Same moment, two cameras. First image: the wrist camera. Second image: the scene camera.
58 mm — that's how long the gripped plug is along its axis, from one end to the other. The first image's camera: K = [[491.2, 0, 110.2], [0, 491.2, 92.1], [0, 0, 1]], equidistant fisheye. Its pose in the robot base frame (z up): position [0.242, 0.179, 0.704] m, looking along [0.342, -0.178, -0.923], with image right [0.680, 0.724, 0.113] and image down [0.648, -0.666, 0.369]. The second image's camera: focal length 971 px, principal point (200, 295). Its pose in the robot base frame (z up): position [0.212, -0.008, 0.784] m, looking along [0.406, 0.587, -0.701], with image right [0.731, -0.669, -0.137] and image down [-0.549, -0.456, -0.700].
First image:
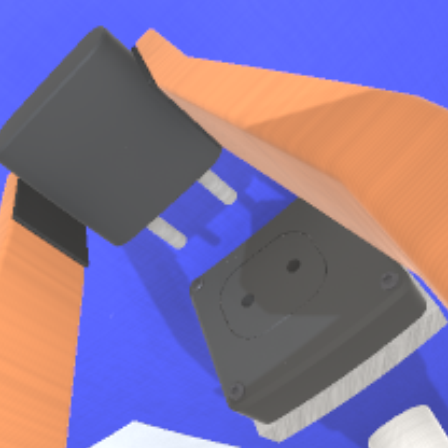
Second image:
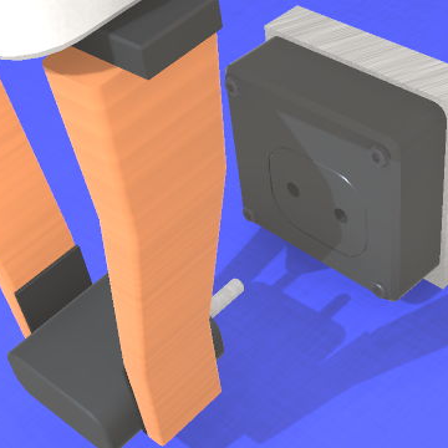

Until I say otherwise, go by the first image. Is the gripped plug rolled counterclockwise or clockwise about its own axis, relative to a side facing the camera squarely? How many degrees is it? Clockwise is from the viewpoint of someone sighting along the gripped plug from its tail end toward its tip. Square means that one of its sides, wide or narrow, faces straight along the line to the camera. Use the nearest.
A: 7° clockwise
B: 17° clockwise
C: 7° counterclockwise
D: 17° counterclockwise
B
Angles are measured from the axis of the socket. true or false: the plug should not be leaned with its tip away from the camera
false
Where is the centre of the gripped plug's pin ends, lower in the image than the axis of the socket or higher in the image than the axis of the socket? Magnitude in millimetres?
1.4 mm higher
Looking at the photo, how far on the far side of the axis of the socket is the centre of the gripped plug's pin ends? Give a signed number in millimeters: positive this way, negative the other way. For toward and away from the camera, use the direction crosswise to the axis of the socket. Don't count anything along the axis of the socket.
-1.6
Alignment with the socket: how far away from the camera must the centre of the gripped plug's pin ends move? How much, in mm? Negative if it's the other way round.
1.6
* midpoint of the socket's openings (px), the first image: (270, 283)
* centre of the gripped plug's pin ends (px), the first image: (206, 221)
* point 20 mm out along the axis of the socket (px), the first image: (238, 255)
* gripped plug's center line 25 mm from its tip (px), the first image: (144, 172)
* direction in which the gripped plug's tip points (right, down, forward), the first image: [0.72, 0.62, 0.30]
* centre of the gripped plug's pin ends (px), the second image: (214, 269)
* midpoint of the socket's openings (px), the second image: (316, 202)
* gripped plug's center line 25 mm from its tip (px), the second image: (150, 324)
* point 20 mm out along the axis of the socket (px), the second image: (269, 238)
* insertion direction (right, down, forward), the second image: [0.73, -0.55, 0.41]
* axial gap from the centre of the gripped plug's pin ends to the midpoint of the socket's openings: 39.7 mm
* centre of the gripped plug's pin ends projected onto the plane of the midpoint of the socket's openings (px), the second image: (311, 197)
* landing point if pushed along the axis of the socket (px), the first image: (276, 282)
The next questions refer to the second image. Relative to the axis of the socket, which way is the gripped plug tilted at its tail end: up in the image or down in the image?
down
